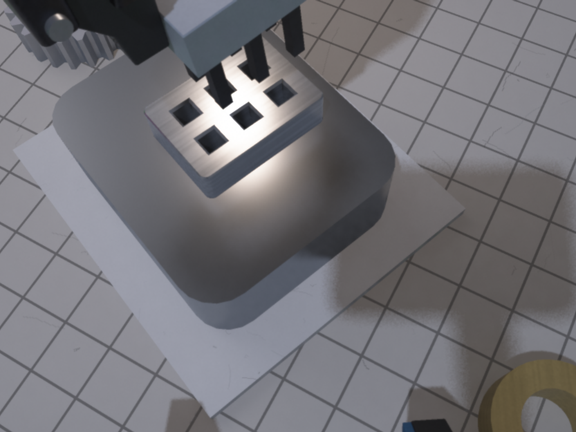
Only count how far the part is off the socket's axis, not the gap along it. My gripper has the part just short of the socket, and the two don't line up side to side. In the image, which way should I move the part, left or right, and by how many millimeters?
Left, 5 mm
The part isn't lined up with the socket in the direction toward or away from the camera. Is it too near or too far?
Too far
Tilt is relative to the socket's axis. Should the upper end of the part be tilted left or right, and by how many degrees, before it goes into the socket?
Right, 4 degrees
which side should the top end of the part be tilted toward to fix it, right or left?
right
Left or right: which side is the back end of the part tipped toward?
Left
